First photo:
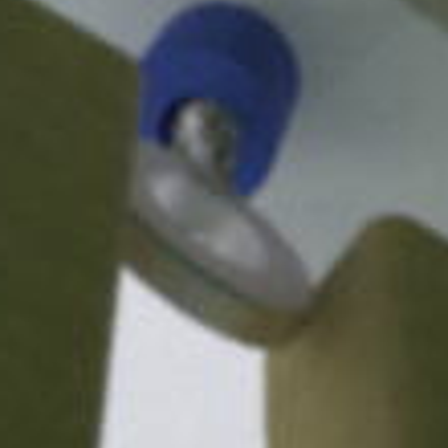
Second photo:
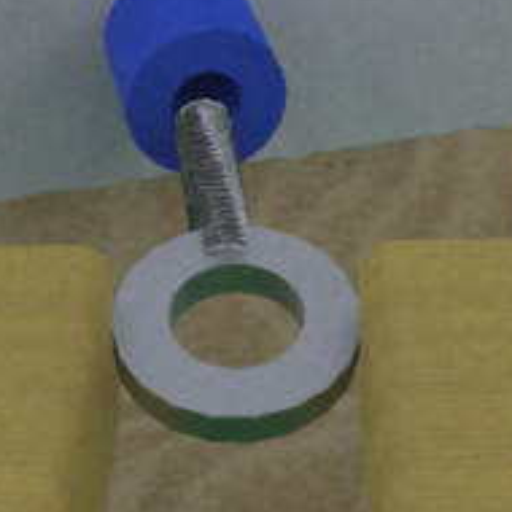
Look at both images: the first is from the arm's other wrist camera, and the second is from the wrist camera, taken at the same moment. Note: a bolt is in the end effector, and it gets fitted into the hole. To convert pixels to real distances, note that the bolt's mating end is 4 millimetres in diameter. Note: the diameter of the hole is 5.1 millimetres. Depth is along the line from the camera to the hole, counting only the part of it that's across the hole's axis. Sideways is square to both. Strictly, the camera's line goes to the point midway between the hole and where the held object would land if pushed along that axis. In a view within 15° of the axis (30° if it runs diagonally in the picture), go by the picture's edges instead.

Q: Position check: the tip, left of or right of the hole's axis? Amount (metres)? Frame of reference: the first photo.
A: right, 0.0006 m
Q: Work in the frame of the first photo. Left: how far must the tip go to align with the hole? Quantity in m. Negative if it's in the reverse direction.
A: 0.0006
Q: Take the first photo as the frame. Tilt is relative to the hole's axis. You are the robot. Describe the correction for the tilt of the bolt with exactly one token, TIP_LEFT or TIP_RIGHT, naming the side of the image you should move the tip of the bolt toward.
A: TIP_RIGHT
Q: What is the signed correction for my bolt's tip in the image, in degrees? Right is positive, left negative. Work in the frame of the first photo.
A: 6°
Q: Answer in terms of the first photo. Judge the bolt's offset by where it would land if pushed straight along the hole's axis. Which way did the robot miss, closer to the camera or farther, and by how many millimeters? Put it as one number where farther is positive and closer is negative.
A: -0.9 mm
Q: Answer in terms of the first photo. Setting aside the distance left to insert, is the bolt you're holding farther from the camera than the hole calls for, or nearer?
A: Nearer
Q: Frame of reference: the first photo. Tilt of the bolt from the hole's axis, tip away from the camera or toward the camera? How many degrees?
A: away, 7 degrees
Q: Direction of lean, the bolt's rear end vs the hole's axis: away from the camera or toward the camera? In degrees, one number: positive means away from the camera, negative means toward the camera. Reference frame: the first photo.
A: -7
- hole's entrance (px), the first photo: (194, 132)
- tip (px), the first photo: (207, 128)
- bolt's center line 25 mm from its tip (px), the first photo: (192, 283)
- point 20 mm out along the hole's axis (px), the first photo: (122, 270)
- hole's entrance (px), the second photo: (207, 103)
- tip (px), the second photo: (202, 120)
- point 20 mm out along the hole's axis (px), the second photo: (276, 280)
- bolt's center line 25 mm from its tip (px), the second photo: (250, 415)
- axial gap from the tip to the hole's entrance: 0.0005 m
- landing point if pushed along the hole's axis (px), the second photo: (200, 117)
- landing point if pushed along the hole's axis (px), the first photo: (208, 125)
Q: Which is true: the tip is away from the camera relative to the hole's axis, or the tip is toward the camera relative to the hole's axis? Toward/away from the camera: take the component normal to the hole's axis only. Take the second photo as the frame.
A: away
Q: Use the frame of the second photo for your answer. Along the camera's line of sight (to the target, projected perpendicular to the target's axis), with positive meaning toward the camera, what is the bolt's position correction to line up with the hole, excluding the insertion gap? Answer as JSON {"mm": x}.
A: {"mm": 0.8}
